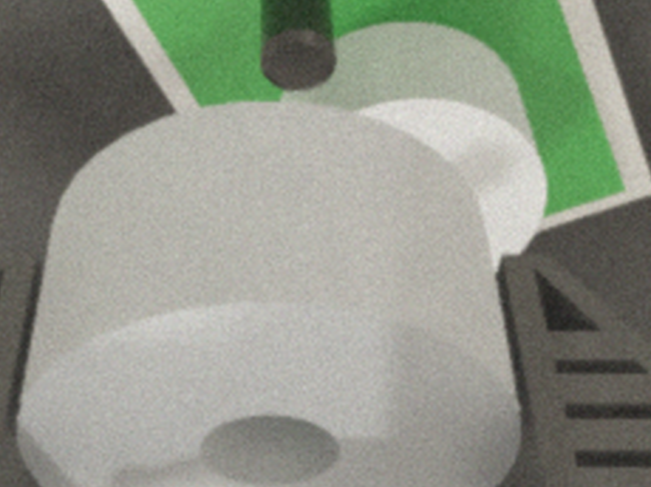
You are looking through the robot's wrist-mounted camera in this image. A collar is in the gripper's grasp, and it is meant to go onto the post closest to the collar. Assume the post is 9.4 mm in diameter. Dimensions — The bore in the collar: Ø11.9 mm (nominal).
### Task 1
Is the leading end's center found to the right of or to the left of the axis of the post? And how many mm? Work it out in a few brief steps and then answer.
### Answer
Leading end at (269, 255), post at (298, 67)
Gap along the axis ≈ 32.1 mm
Pushed straight on, it lands at (268, 69)
Its miss has a component of 30.5 px left
Scale that way ≈ 8.25 px/mm
Offset = 30.5 / 8.25 = 3.7 mm
=> 3.7 mm left
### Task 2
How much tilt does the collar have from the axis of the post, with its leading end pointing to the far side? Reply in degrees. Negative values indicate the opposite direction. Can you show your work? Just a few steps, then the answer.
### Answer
If it were straight, the collar would be seen about 44° from end-on
It's seen about 51° from end-on
Its rear end leans 51 - 44 = 7° to the far side, so its leading end points to the near side
=> -7
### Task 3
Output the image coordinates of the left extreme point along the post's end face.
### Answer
(269, 67)
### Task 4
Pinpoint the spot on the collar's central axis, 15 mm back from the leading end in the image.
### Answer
(269, 388)
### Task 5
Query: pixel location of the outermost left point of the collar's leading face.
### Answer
(55, 259)
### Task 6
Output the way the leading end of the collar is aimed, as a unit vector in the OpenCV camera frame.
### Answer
[0.00, -0.71, 0.70]
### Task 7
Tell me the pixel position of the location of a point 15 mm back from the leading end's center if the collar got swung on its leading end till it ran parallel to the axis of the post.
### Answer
(270, 376)
